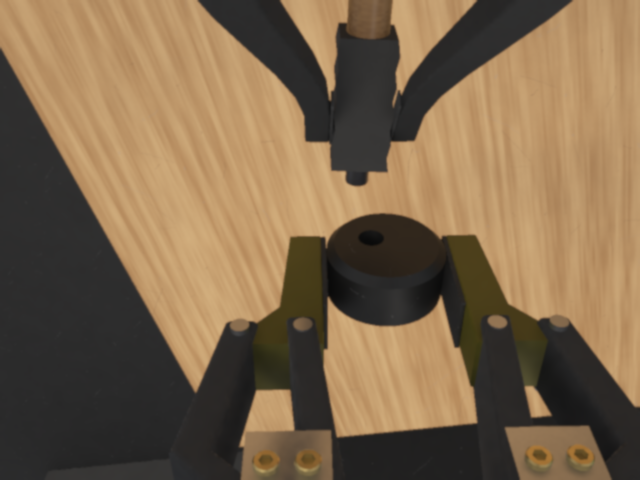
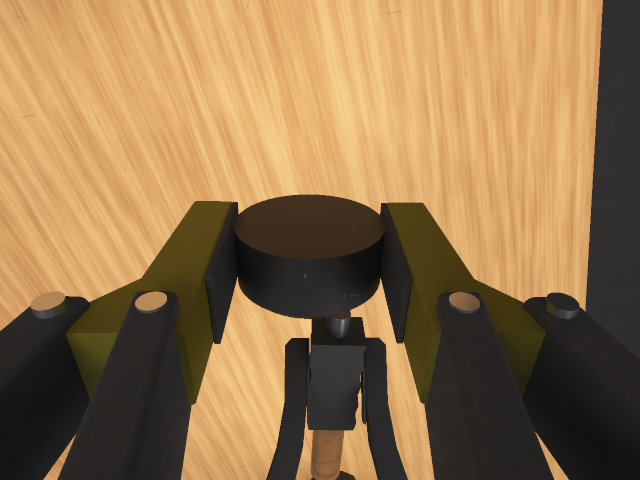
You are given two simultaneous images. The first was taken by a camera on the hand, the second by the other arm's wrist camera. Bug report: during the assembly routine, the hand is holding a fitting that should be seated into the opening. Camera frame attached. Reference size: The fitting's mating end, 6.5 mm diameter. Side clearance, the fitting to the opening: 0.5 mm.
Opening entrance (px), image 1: (371, 237)
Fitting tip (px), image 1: (356, 180)
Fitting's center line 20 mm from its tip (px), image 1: (361, 114)
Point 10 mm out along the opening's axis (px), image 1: (372, 209)
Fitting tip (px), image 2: (339, 312)
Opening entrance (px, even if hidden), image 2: (325, 275)
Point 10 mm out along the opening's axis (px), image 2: (325, 308)
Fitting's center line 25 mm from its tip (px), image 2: (333, 377)
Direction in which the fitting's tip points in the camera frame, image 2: [0.05, -0.88, -0.48]
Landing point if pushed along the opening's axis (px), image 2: (341, 263)
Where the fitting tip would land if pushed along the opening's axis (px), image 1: (354, 226)

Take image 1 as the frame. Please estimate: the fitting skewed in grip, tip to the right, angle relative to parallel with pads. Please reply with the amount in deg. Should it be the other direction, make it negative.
-2.2

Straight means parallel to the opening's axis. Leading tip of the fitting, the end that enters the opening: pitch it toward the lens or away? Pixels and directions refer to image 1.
Away

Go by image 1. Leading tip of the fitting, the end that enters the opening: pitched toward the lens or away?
Toward the lens

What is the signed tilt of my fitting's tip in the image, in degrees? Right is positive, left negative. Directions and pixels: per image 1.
-1.9°

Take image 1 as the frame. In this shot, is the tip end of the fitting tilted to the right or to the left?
It's tilted to the left.

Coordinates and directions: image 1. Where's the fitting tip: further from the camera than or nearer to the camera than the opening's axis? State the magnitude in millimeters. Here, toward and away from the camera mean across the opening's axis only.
Further, 5.4 mm

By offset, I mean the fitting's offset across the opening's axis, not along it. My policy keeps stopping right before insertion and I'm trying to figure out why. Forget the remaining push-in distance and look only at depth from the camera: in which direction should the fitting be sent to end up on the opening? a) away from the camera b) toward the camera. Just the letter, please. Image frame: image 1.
b

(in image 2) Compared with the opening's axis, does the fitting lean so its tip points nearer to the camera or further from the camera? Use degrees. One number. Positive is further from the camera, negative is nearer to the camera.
-1.3

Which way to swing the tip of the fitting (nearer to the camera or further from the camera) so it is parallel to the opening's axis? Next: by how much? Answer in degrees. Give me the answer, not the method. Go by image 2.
Further, 1.3°
